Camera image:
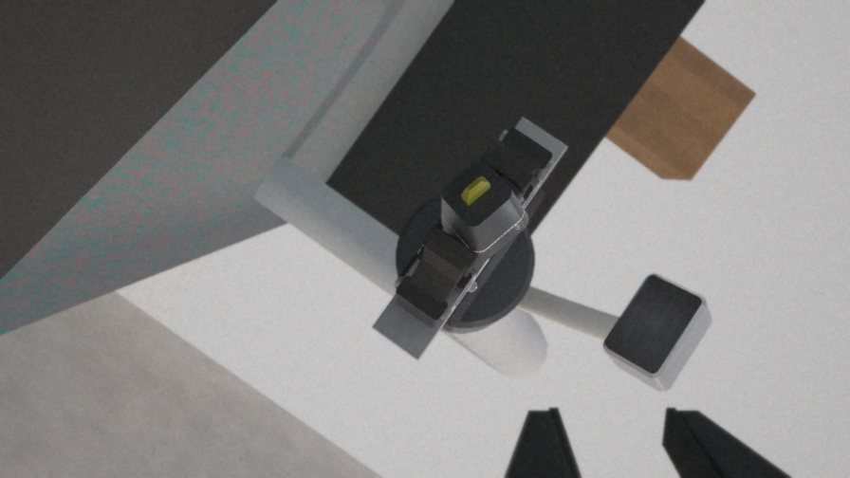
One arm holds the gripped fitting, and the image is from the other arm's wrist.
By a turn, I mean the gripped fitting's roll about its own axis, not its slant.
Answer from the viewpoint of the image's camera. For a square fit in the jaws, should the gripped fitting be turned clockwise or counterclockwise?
counterclockwise
